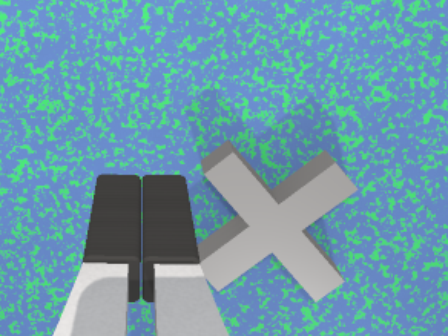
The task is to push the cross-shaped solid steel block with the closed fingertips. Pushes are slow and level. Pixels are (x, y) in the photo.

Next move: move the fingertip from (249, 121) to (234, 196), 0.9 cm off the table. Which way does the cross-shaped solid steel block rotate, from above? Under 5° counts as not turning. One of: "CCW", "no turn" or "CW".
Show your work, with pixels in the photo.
In the photo, it goes mostly down.
The center of mass is at (271, 220).
The push's line passes left of the center of mass.
Pushing down, left of the center of mass, turns it counterclockwise.
Answer: CCW
